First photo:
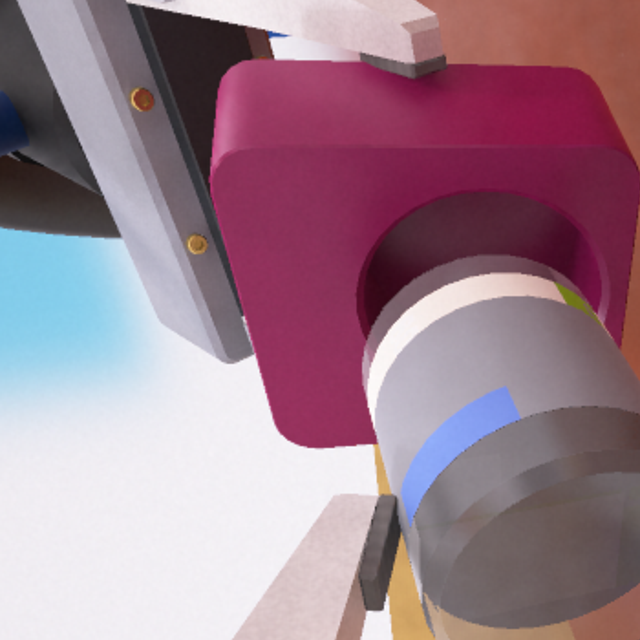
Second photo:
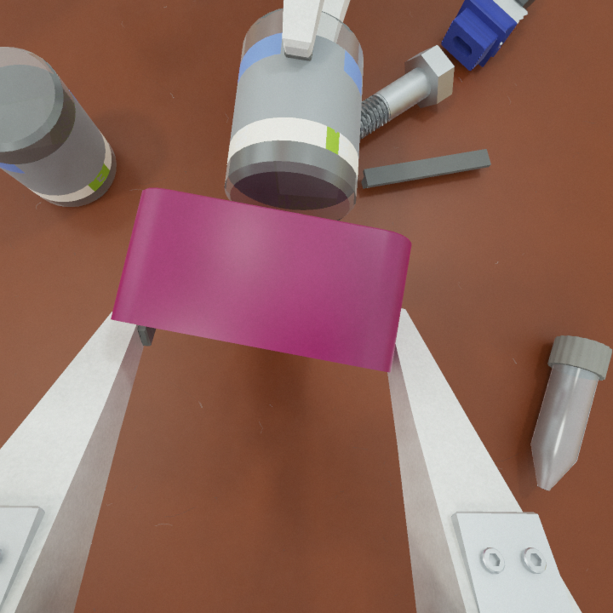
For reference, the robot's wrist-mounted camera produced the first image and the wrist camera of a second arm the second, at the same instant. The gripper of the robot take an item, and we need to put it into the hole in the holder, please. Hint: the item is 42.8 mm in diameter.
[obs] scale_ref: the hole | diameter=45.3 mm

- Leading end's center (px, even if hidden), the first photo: [484, 362]
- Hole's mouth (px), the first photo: [487, 306]
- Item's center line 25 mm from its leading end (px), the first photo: [522, 446]
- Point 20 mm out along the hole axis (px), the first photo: [504, 374]
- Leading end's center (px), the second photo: [290, 204]
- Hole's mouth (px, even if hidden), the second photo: [281, 254]
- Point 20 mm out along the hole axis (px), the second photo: [292, 197]
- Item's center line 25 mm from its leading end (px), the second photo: [296, 136]
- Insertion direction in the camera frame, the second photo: [-0.19, 0.98, -0.11]
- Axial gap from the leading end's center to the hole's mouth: 1.65 cm
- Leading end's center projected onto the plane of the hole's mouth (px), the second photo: [280, 252]
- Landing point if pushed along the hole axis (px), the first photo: [472, 306]
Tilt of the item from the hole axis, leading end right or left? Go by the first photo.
Left
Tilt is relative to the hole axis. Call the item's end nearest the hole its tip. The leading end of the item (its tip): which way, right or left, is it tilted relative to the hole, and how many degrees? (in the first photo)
Left, 7°
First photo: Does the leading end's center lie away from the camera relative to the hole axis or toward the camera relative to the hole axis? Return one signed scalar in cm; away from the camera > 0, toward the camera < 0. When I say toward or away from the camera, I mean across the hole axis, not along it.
-0.05
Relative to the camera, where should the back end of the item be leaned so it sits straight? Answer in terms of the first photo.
Away from the camera
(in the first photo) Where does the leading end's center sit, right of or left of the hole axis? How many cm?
0.29 cm left
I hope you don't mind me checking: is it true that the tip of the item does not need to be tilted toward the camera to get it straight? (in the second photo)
Yes
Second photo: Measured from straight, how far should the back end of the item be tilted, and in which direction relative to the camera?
6°, toward the camera
